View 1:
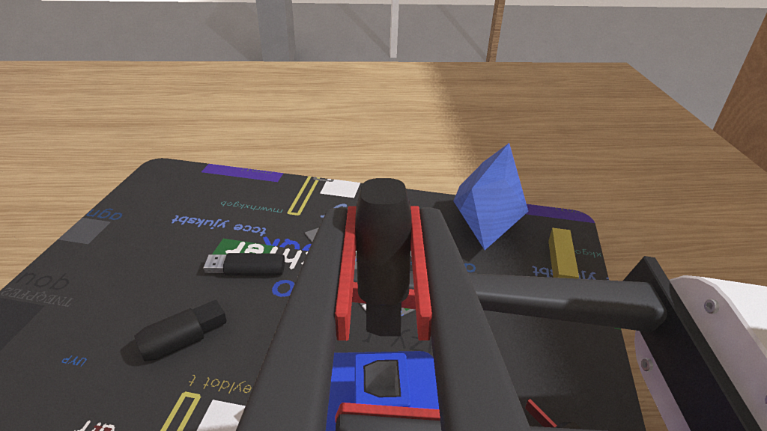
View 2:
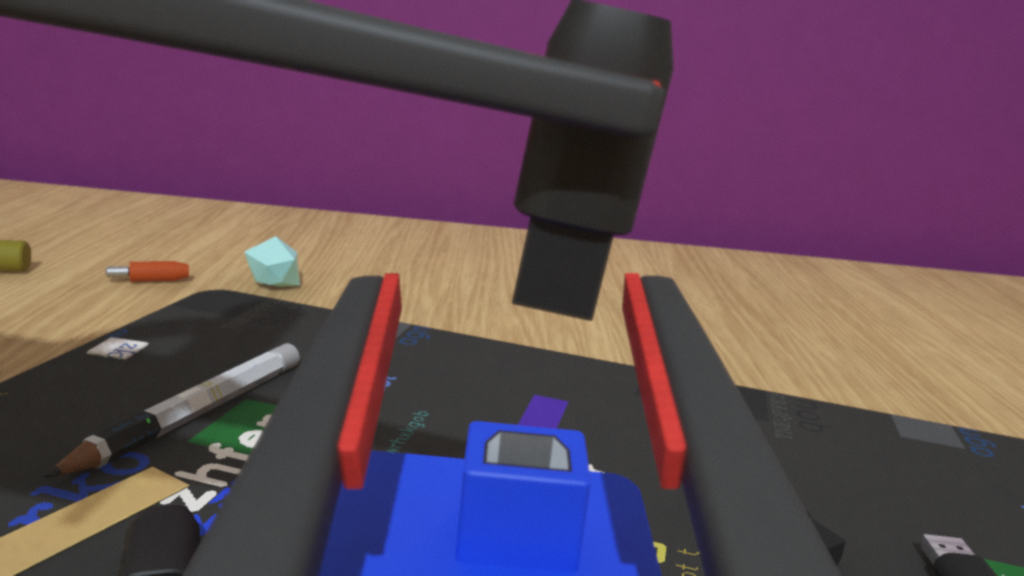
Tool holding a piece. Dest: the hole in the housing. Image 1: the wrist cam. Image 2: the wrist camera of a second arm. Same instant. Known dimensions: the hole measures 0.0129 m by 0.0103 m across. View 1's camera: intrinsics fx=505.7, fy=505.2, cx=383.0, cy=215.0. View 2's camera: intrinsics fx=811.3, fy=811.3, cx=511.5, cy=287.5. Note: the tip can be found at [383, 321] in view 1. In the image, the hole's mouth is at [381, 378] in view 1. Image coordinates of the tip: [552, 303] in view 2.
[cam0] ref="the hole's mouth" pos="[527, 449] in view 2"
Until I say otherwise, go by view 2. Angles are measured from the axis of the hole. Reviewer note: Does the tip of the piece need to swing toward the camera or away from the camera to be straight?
The tip needs to swing 1.7° away from the camera.
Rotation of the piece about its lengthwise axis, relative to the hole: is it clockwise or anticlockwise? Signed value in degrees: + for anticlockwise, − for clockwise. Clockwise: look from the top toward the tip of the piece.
-2.9
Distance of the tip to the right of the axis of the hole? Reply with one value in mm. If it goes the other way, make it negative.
1.1
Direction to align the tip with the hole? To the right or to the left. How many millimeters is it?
Left, 1.1 mm
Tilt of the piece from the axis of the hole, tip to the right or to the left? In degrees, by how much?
Left, 6.0°
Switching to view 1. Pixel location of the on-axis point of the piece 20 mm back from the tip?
[383, 266]
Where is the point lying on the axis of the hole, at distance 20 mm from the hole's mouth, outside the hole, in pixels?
[383, 337]
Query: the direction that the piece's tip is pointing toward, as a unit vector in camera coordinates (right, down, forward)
[0.00, 0.86, 0.51]
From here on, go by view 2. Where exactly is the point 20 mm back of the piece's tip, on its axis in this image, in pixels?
[581, 176]
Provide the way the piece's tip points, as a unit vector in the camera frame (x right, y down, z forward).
[-0.20, 0.94, 0.28]
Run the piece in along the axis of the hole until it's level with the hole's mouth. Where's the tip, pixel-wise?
[534, 450]
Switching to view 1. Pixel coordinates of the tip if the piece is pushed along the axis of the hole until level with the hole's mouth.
[381, 375]
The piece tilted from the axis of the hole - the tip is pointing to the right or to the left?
Right
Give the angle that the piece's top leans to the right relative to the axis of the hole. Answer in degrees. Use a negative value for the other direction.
-1.8
